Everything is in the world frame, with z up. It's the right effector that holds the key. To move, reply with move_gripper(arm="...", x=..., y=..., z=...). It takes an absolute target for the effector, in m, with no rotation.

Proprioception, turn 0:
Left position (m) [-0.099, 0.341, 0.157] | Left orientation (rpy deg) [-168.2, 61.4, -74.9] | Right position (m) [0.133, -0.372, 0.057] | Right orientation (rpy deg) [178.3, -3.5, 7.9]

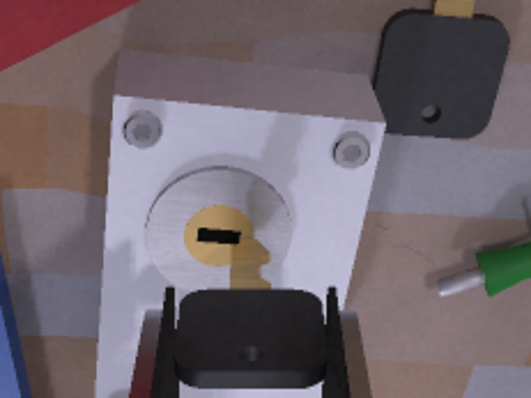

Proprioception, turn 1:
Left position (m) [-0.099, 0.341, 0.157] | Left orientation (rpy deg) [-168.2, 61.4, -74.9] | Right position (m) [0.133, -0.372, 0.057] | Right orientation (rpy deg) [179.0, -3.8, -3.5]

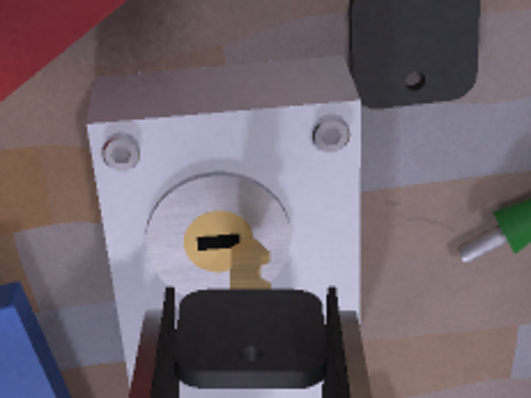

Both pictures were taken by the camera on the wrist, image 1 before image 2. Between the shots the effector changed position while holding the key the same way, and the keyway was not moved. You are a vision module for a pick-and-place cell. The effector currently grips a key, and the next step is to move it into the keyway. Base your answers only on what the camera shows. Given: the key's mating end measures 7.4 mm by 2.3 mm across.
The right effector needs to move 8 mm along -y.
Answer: move_gripper(arm="right", x=0.133, y=-0.380, z=0.057)
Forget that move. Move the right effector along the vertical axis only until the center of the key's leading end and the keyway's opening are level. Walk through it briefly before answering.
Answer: Now at [0.133, -0.372, 0.057]
Move by [0.000, 0.000, -0.002]
x: 0.133 + 0.000 = 0.133
y: -0.372 + 0.000 = -0.372
z: 0.057 - 0.002 = 0.055
Final answer: move_gripper(arm="right", x=0.133, y=-0.372, z=0.055)
